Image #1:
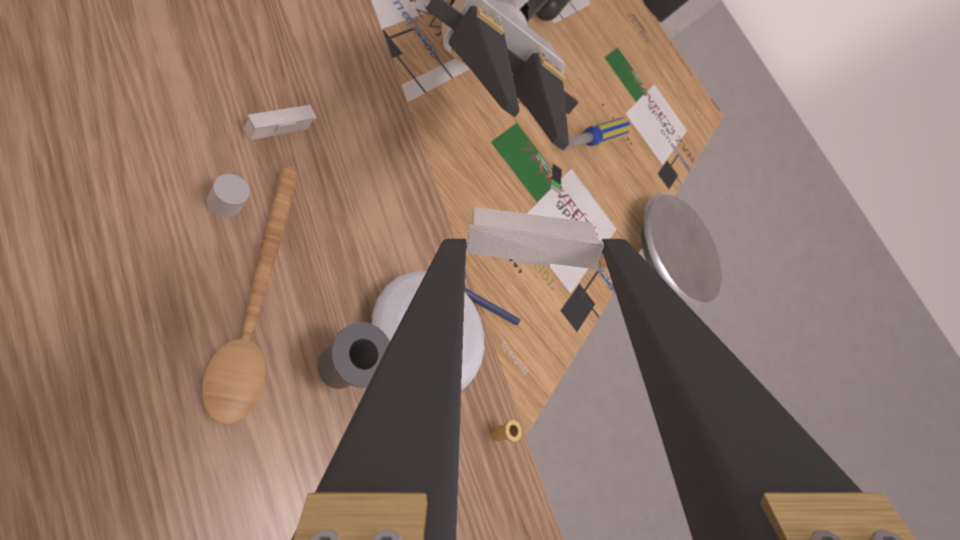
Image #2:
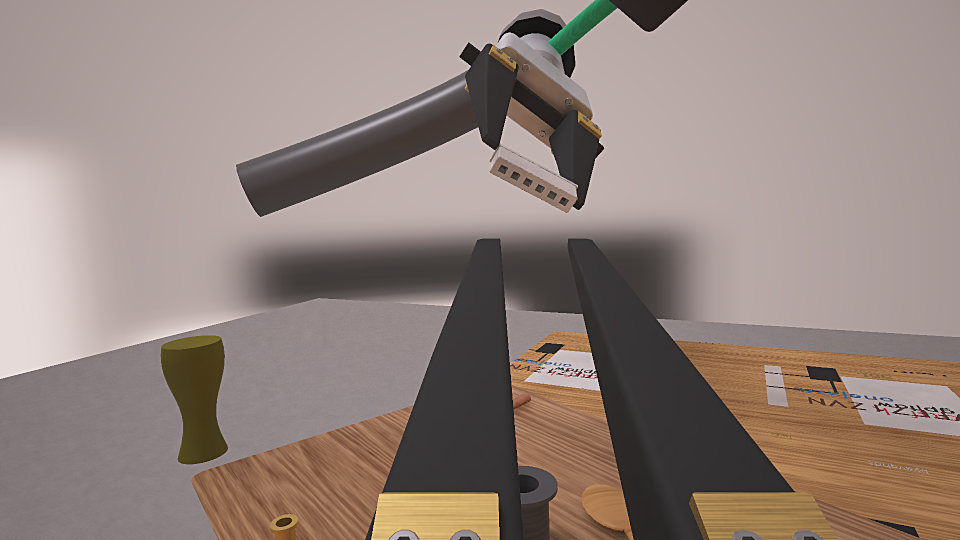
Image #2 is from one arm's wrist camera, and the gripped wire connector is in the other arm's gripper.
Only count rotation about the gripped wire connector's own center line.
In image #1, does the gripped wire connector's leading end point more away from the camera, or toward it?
away
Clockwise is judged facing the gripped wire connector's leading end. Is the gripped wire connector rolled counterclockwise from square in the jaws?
yes
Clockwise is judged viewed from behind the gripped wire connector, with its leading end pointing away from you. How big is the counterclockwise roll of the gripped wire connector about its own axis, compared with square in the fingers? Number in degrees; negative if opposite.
-8
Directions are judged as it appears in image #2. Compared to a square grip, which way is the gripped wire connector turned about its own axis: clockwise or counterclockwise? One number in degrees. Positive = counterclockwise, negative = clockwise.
8
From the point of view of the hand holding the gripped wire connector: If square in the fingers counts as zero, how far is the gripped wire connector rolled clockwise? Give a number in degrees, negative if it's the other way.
8
